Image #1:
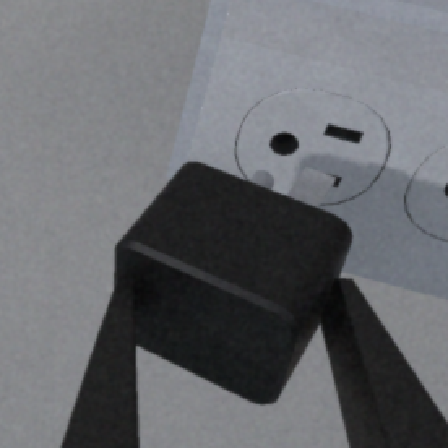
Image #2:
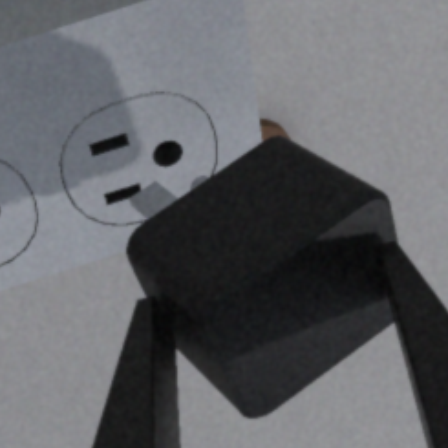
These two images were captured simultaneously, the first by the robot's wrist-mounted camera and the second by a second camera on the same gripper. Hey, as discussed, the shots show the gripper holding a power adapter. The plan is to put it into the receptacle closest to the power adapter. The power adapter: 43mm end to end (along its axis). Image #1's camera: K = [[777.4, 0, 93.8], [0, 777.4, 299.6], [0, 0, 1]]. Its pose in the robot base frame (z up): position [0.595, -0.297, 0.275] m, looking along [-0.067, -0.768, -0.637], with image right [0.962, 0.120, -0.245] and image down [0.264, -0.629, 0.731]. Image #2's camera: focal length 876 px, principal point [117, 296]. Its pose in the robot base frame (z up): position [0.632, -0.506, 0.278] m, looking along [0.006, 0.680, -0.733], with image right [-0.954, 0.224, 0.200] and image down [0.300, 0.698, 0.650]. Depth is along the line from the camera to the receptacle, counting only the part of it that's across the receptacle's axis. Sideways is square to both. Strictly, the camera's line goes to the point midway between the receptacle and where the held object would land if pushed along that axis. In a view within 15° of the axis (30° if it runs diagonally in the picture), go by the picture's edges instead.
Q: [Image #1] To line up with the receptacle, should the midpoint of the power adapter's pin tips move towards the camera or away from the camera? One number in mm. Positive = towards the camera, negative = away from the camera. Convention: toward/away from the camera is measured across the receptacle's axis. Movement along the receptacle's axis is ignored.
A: -1.4
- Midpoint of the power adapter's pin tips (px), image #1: [291, 188]
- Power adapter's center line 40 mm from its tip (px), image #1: [202, 317]
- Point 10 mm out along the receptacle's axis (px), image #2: [151, 189]
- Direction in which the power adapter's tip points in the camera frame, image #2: [-0.46, -0.48, 0.75]
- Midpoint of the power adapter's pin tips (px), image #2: [174, 202]
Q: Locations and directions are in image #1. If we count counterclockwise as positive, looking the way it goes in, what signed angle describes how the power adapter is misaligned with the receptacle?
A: 6.9°
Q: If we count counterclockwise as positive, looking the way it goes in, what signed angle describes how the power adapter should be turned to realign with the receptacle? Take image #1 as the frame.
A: -6.9°
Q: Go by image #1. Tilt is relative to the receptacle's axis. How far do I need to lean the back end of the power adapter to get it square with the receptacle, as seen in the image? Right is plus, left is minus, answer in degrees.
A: 18.2°
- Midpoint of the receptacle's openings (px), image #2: [140, 162]
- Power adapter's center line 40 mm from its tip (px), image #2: [304, 303]
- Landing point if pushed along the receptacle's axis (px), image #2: [156, 160]
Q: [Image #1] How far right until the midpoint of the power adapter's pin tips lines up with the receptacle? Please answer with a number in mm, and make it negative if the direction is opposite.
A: +3.0
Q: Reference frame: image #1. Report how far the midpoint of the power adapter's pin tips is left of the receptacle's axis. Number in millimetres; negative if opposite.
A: +3.0
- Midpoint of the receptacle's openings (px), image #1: [310, 150]
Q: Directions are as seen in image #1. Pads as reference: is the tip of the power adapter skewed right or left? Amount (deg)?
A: Right, 31.5°
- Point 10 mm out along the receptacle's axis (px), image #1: [307, 179]
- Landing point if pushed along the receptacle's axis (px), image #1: [296, 144]
